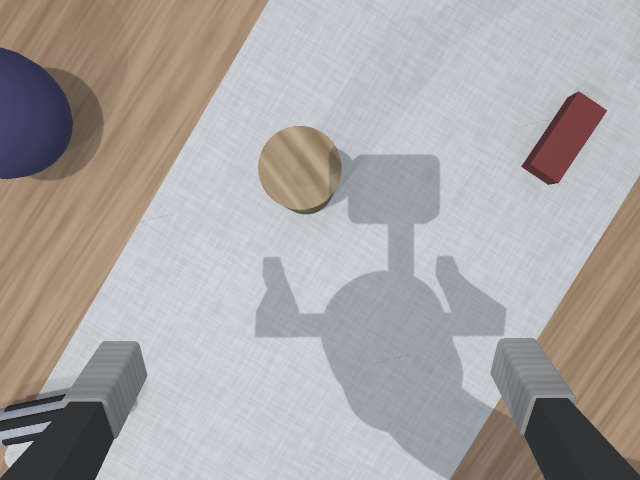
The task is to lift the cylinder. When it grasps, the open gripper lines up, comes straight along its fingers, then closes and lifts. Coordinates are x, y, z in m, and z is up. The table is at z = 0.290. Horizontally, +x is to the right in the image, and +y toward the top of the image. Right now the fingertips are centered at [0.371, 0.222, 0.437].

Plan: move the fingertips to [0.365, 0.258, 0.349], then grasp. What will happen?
A finger catches its edge, and pushes it aside.
